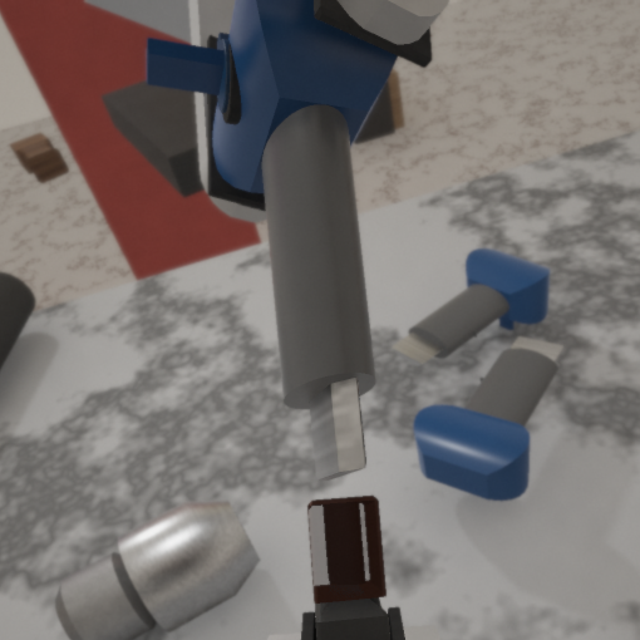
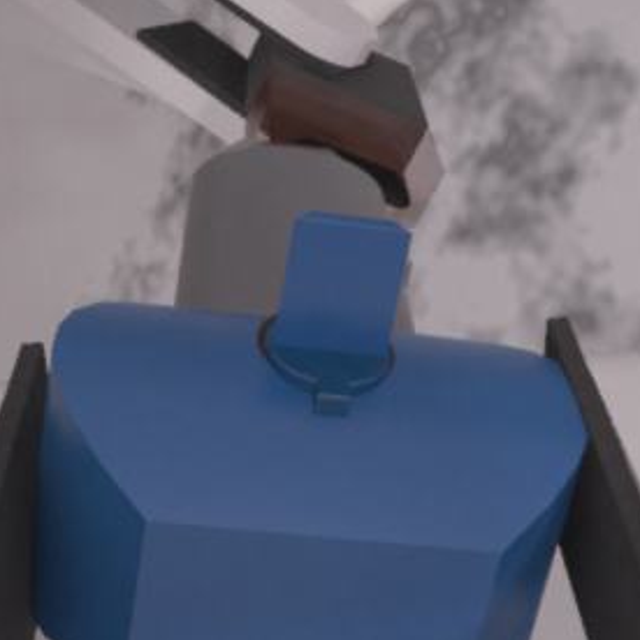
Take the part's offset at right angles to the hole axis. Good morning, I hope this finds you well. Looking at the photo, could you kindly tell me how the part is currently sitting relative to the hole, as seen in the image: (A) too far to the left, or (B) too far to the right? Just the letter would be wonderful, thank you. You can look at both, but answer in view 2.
A

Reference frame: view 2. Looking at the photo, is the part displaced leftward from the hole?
Yes

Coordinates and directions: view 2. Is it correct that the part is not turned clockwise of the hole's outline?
Yes

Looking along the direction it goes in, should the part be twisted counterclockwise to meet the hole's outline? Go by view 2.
No.

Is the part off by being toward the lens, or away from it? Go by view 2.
Toward the lens, 2.7 mm.

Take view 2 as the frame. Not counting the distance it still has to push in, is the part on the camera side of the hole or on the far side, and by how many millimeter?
On the camera side, 2.7 mm.

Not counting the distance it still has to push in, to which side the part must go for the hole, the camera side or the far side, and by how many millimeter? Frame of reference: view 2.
To the far side, 2.7 mm.
